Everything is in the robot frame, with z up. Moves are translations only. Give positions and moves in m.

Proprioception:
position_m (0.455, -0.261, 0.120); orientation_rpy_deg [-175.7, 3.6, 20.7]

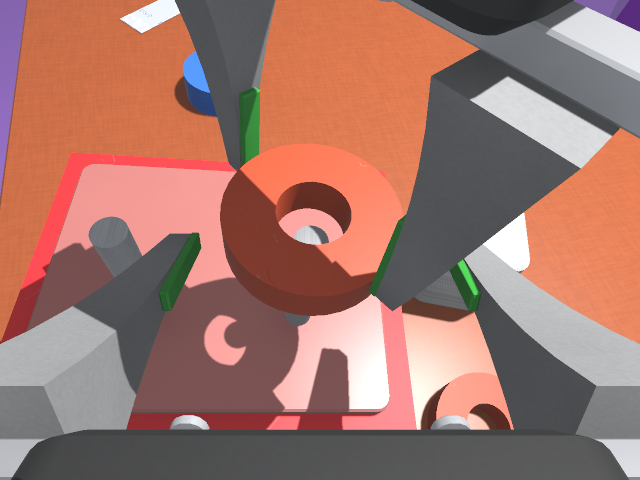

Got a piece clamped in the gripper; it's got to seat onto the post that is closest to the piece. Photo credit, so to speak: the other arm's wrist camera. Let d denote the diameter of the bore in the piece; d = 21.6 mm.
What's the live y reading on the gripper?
-0.261 m
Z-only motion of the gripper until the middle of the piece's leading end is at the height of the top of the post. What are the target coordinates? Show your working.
Now at (0.455, -0.261, 0.120)
Move by (0.000, 0.000, -0.003)
x: 0.455 + 0.000 = 0.455
y: -0.261 + 0.000 = -0.261
z: 0.120 - 0.003 = 0.117
=> (0.455, -0.261, 0.117)
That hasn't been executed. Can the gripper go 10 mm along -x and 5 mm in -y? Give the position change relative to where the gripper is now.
(-0.010, -0.005, 0.000)
